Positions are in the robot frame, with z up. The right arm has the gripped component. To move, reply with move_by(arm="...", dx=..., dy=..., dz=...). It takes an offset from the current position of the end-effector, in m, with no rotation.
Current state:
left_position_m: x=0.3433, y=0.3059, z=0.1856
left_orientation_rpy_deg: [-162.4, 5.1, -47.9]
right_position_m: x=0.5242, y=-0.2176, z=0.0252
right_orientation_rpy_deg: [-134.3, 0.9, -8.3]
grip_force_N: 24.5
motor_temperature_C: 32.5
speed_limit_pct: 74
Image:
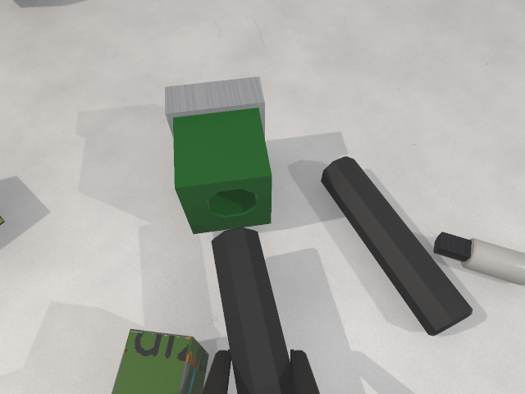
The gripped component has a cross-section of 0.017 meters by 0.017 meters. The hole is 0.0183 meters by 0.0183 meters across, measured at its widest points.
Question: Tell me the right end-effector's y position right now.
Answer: -0.2176

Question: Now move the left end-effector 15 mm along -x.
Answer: move_by(arm="left", dx=-0.0150, dy=0.0000, dz=0.0000)

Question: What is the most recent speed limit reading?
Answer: 74%
